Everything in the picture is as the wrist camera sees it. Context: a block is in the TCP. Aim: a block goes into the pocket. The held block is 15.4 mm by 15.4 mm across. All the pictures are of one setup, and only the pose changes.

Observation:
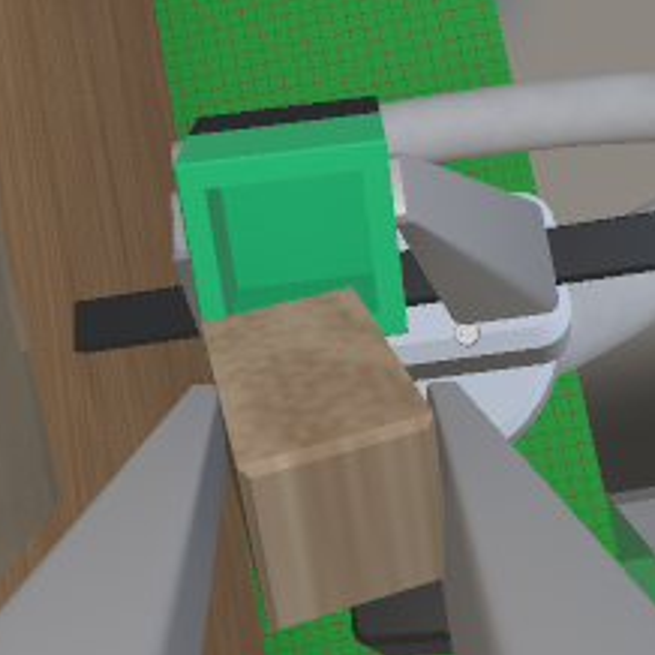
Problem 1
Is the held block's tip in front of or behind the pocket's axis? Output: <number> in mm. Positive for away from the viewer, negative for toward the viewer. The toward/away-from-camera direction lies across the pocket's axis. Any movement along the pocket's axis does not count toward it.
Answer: 1.8
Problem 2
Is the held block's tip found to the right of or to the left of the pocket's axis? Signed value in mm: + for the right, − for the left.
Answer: 0.4
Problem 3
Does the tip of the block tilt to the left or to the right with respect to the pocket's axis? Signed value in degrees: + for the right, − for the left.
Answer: -13.5
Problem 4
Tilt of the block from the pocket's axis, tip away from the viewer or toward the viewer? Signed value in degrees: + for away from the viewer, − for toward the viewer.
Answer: 1.8
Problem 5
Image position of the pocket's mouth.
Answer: (293, 252)

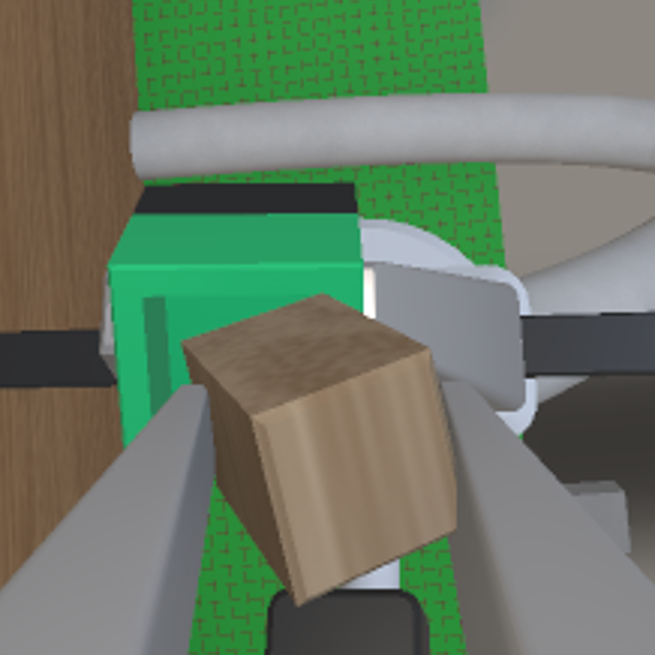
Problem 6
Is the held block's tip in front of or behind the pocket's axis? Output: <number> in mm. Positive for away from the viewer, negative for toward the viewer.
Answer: -3.2
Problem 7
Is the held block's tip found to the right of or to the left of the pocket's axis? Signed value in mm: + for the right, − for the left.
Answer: 3.2
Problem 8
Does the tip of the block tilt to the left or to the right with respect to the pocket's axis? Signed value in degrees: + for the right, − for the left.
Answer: -18.9
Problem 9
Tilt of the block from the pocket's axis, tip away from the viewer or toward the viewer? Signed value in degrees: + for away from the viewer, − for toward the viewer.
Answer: 18.8
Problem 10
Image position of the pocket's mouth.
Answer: (239, 377)

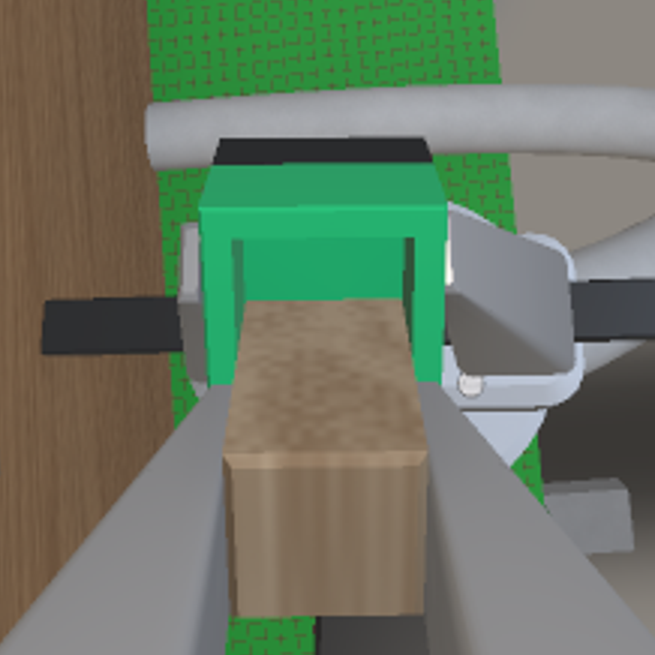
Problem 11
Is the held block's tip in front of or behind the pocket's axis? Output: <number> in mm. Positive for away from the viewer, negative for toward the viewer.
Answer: 0.0
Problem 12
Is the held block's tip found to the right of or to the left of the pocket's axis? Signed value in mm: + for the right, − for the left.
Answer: 0.0
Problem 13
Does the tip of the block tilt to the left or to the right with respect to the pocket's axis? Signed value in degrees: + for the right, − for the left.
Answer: 0.0
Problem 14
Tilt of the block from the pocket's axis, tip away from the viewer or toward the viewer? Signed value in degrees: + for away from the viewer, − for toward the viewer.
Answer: 0.0
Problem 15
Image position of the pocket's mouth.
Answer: (324, 319)

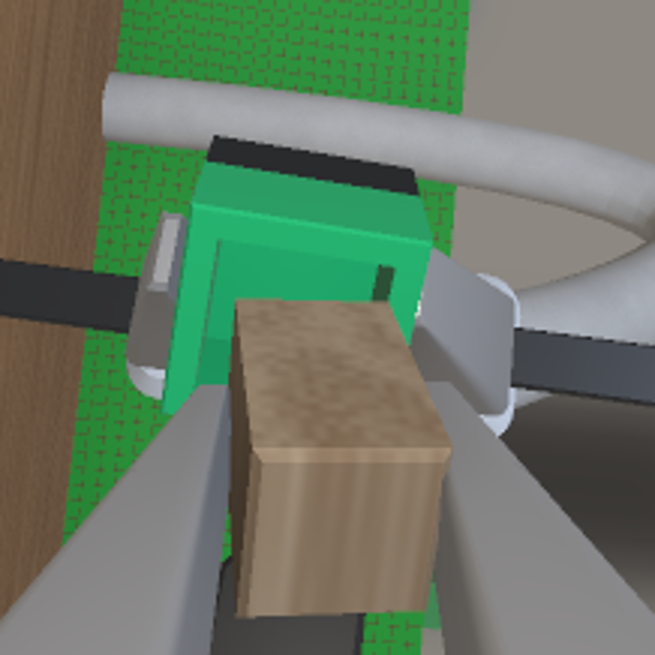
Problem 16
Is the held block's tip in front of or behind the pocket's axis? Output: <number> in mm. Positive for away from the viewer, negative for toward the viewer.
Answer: -2.1
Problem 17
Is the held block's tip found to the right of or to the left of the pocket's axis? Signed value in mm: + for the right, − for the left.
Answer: 1.5
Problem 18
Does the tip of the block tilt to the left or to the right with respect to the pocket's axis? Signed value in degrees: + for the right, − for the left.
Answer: -7.9
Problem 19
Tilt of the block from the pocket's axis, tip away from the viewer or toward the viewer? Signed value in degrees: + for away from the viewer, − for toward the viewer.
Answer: 1.0
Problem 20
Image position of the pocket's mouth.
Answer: (292, 332)
